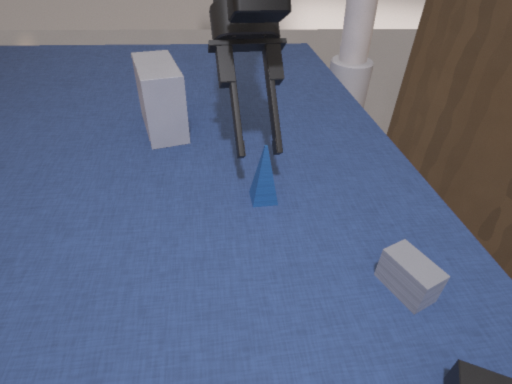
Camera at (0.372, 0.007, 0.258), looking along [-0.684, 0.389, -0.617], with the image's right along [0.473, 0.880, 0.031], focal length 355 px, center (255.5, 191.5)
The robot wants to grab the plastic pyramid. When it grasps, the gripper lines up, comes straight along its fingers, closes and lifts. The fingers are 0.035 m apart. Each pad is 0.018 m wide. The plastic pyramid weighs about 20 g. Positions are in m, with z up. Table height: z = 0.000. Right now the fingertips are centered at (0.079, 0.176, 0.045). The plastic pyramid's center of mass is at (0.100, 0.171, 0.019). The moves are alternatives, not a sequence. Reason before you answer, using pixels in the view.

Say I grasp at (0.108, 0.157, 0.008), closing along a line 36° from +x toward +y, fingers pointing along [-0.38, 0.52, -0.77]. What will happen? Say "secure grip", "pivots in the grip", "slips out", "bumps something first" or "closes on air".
Open fingertips: (241, 196) and (270, 205)
Their height above the table: 0.008 m
Way in: clear.
The fingers overlap it by 0.008 m from their tips.
They meet a corner or a slope.
That's too steep for friction to hold.
Answer: slips out

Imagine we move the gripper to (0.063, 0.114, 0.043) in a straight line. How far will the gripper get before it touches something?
Path of the gripper's tip: (260, 155) to (202, 162)
Height above the table: 0.045 m to 0.043 m
Nothing is in the way.
Answer: All the way
